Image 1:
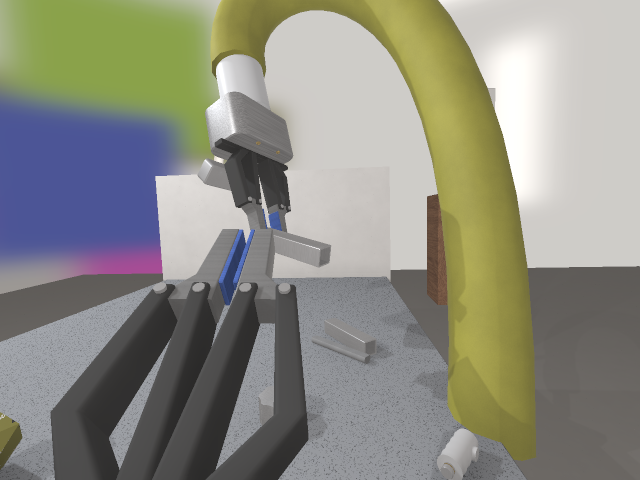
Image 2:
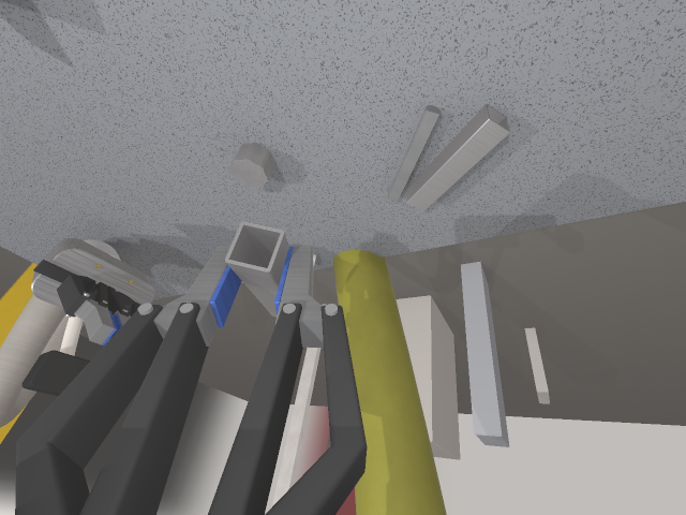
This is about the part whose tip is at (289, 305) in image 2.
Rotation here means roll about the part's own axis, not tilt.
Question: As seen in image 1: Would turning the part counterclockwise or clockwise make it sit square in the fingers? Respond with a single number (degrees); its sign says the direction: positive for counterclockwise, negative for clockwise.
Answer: -14

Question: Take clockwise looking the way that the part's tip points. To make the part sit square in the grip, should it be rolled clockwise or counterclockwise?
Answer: Counterclockwise

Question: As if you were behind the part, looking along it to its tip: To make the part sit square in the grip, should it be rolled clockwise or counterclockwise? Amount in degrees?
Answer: Counterclockwise, 14°

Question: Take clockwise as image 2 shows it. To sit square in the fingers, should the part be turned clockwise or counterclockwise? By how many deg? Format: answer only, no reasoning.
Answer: Counterclockwise, 14°
